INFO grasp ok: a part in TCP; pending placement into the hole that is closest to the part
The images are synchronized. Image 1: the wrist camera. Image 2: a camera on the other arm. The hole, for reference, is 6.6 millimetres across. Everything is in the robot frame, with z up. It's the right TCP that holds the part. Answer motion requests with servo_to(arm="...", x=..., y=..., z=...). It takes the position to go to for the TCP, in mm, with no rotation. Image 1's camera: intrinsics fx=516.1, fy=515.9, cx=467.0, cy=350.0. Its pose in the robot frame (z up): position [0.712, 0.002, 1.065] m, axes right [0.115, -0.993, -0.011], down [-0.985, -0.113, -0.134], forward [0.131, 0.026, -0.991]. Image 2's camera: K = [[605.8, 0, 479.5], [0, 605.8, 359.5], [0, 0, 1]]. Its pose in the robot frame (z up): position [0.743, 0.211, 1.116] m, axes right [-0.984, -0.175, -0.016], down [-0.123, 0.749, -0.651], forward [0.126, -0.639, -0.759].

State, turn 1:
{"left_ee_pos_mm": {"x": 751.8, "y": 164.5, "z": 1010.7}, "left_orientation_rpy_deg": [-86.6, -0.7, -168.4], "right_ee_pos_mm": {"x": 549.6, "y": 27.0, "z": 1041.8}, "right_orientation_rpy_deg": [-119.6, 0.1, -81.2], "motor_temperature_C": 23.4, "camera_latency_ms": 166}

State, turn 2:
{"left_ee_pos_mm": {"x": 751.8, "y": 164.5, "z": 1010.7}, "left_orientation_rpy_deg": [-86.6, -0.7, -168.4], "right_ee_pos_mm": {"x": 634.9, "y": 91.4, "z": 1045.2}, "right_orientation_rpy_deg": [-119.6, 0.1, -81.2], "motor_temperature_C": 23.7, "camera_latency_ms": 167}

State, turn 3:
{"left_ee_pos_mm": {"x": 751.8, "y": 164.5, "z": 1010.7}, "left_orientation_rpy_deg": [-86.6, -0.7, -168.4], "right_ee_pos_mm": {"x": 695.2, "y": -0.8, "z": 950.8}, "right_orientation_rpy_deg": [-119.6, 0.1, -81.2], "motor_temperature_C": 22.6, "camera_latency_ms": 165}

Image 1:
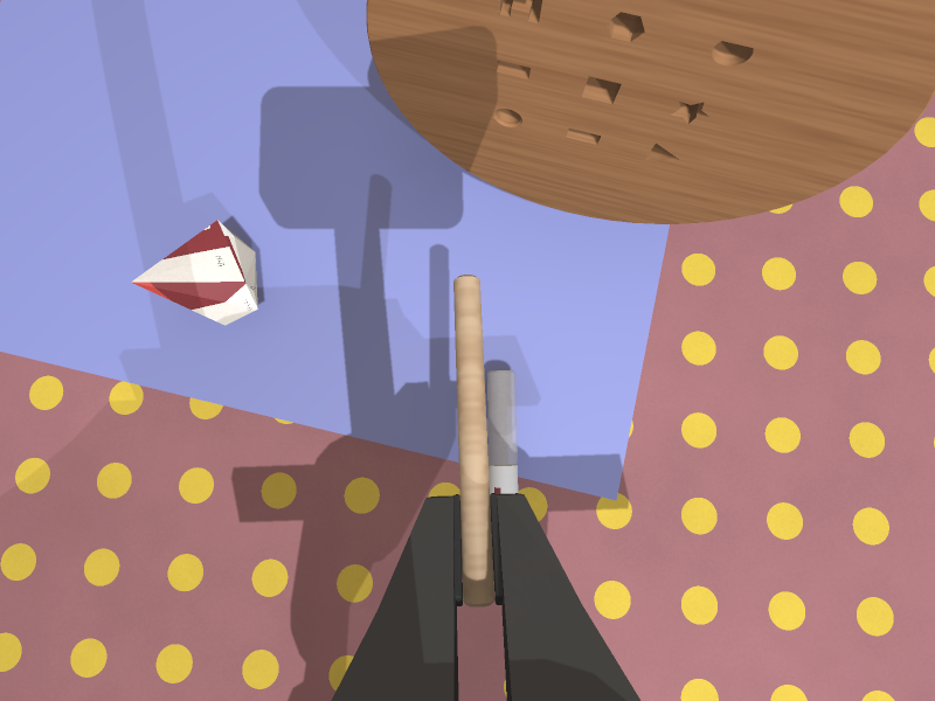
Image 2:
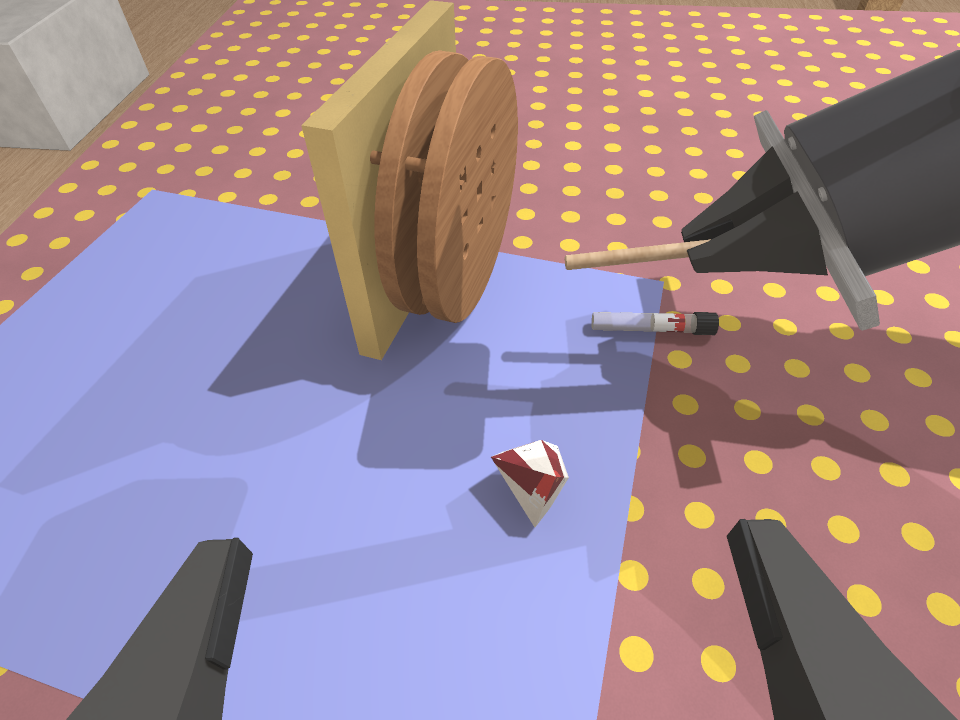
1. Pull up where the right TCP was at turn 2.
{"x": 634.9, "y": 91.4, "z": 1045.2}
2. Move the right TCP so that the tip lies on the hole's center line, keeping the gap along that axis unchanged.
servo_to(arm="right", x=695.4, y=0.3, z=947.1)
